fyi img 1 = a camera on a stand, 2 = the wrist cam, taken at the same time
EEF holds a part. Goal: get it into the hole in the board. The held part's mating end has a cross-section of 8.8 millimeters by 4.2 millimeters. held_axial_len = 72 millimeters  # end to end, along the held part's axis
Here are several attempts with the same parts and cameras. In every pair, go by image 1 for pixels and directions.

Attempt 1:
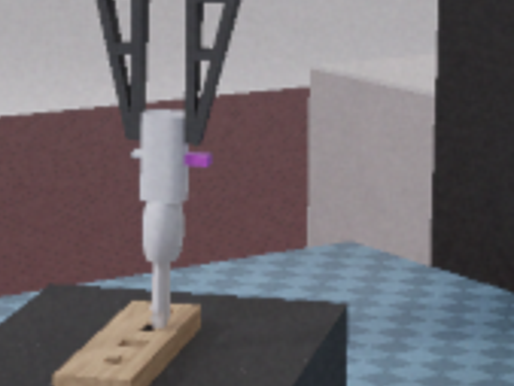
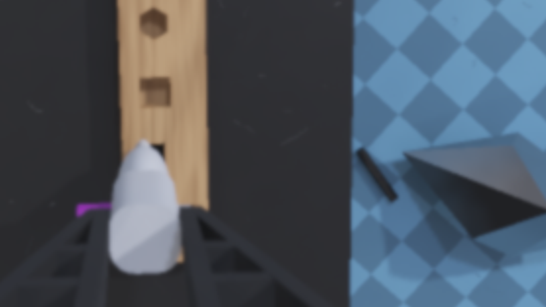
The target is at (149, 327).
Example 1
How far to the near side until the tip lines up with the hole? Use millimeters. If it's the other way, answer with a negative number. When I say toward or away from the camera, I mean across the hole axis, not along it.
-2.0

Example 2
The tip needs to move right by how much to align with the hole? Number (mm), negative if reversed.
-3.5

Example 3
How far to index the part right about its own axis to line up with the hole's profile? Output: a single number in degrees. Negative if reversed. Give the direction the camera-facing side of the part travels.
0

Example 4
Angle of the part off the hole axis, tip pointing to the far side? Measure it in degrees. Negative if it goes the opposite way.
-1
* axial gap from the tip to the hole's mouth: 0.9 mm

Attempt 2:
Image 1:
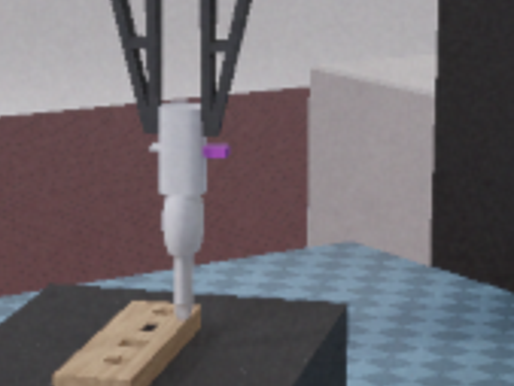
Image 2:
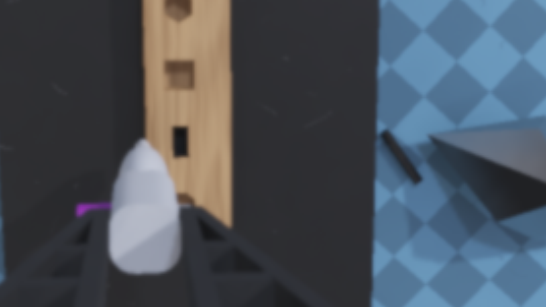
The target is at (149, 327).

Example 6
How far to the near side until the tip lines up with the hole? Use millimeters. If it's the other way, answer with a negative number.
0.6

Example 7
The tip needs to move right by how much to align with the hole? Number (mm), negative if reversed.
-11.5

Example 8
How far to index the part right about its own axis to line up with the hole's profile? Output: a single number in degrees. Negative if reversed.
0

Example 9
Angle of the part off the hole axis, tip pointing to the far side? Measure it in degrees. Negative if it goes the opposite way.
0
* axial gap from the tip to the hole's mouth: 3.0 mm
